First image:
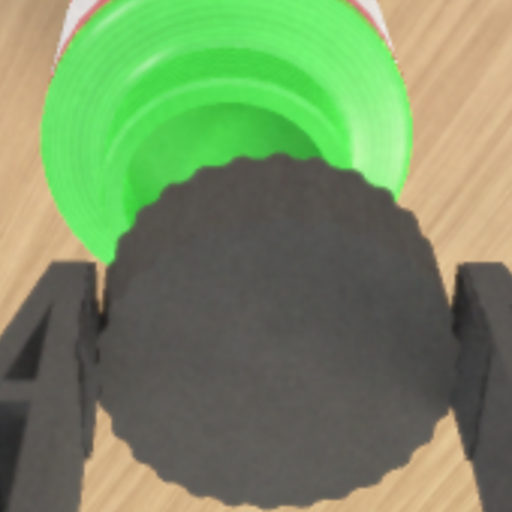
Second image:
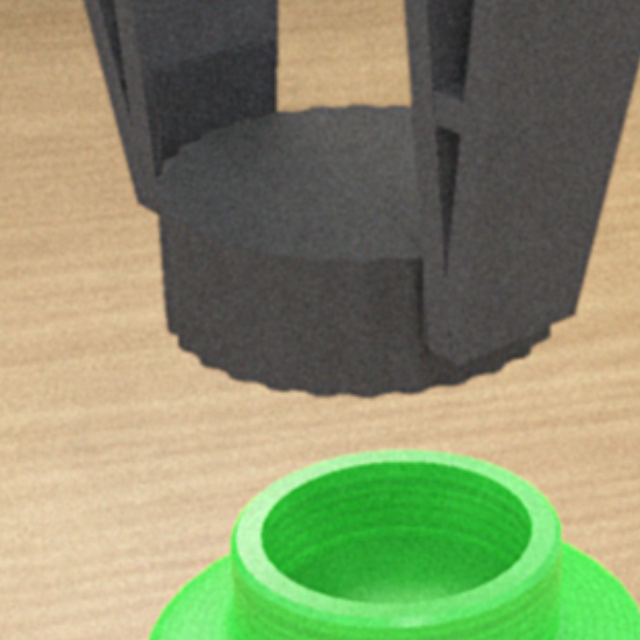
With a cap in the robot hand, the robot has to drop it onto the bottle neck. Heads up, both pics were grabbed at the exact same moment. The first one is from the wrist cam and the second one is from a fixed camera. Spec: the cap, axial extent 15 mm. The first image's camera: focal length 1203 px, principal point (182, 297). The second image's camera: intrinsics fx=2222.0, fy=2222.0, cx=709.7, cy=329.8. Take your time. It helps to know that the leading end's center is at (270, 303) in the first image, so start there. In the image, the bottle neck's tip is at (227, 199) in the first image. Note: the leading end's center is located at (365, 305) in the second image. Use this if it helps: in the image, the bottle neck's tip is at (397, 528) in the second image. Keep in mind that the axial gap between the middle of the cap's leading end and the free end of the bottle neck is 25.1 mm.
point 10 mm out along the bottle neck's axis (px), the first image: (228, 235)
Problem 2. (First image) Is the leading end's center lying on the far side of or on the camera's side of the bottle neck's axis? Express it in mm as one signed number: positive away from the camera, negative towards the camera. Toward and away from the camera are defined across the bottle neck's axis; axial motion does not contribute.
0.8
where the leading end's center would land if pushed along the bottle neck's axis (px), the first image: (262, 202)
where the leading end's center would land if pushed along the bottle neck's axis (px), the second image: (371, 510)
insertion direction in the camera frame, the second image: [-0.04, 0.89, 0.45]
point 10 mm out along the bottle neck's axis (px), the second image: (395, 448)
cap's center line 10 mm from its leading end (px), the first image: (274, 351)
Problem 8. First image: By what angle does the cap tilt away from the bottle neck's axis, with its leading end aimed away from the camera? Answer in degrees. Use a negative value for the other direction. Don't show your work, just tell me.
0
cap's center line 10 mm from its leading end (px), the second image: (363, 217)
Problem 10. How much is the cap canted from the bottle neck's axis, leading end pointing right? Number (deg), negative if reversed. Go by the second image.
0
